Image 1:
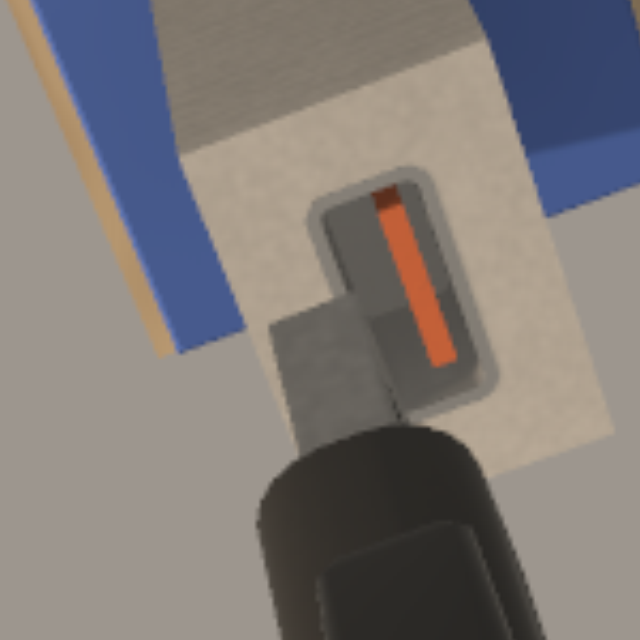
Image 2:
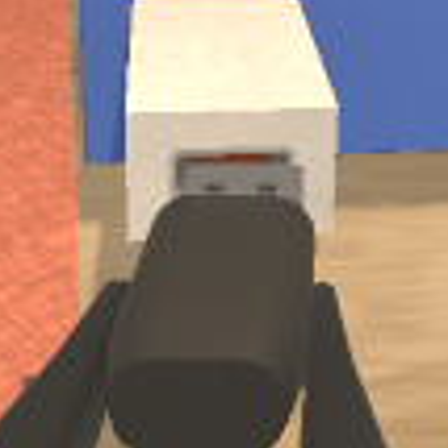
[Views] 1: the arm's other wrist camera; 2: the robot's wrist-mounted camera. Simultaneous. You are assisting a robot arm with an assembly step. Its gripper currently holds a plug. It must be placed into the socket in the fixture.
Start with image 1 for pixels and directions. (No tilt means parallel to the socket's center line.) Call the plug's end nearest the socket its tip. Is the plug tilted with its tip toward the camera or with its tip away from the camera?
It's tilted 9.9° with its tip toward the camera.
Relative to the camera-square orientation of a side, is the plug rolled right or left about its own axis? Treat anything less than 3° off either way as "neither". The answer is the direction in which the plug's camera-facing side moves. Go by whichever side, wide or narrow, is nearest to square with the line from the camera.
left
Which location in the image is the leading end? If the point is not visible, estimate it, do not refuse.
[349, 396]
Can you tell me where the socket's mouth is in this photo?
[404, 299]
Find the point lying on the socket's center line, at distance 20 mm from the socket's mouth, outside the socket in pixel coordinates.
[465, 486]
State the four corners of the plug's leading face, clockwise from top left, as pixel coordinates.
[265, 322], [353, 287], [428, 466], [345, 497]
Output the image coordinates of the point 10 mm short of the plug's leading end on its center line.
[384, 524]
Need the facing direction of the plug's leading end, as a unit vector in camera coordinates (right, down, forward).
[-0.09, -0.65, 0.75]
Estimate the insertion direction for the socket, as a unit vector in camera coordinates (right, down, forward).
[-0.04, -0.52, 0.85]
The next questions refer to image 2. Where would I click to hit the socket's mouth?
[232, 174]
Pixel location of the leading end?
[246, 182]
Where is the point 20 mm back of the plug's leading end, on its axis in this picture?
[224, 286]
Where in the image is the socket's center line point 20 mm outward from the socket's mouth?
[245, 269]
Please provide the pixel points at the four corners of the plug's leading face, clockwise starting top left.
[189, 162], [303, 164], [303, 202], [190, 200]
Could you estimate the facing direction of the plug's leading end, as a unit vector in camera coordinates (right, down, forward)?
[-0.02, -0.29, 0.96]
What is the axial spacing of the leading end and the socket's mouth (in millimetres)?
9.5 mm
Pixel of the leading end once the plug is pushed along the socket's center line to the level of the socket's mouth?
[240, 143]
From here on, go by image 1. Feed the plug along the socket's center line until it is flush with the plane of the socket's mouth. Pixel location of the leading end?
[326, 313]
